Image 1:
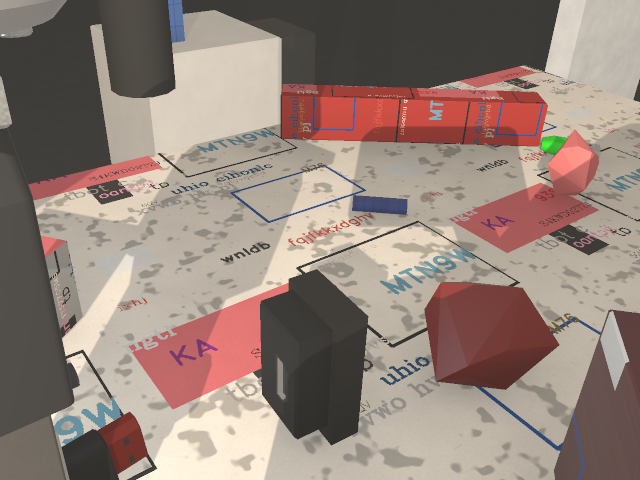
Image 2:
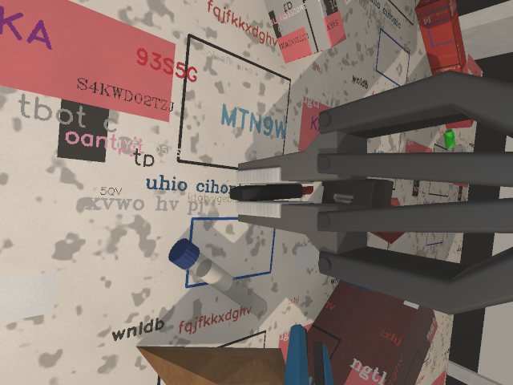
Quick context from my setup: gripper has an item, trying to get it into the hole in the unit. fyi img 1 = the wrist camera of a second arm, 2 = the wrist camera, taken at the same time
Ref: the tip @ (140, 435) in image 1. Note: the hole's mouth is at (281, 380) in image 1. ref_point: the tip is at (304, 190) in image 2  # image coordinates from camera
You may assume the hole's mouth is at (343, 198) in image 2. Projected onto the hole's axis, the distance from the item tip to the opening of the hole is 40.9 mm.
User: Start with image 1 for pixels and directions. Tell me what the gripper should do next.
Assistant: Tilt the item's back end 9 deg toward the top of the picture and 4 deg further from the camera, pivoting on its tip. Twist it 5 deg clockwise, as seen from its back end. Move the item 1.0 mm toward the bottom of the picture. Then push it straight in.
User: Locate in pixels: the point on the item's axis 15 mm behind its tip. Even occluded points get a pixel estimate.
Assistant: (84, 470)
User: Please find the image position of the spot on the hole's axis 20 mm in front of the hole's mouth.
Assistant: (216, 407)
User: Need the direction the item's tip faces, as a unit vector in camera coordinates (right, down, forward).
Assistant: [0.74, -0.38, 0.55]
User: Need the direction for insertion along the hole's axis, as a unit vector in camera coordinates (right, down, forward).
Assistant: [0.84, -0.26, 0.47]
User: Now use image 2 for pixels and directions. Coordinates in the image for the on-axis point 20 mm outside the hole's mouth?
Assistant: (324, 195)
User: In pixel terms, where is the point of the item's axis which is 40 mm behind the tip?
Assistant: (246, 193)
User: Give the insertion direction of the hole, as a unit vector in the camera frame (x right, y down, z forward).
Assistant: [0.75, 0.12, 0.65]
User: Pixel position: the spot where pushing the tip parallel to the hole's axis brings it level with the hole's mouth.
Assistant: (344, 198)
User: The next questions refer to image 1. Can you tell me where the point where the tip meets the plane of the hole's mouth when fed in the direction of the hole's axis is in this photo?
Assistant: (280, 377)
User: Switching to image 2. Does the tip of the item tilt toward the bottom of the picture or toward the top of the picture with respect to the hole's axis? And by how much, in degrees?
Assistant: Up, 10 deg
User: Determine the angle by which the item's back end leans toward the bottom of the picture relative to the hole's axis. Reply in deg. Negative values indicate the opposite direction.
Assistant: +10
